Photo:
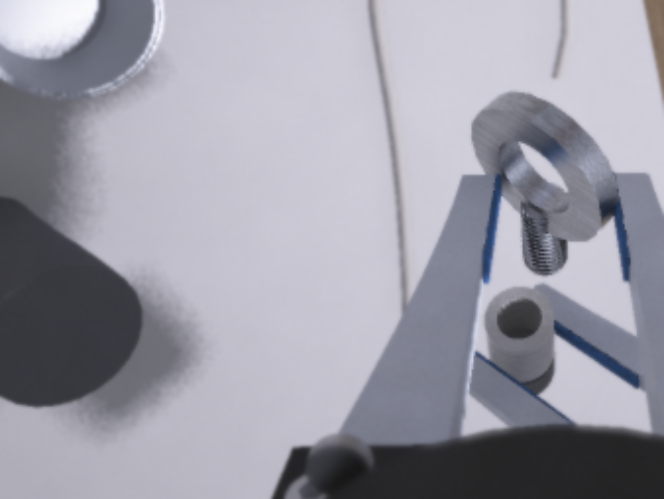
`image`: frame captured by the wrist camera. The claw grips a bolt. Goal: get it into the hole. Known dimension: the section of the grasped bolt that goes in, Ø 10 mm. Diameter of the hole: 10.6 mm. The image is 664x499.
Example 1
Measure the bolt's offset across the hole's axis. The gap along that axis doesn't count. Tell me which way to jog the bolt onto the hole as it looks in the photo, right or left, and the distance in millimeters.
Left, 6 millimeters
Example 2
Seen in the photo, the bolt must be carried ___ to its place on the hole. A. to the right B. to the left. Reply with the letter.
B
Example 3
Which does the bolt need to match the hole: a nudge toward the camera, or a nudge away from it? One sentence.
It needs a nudge toward the camera.
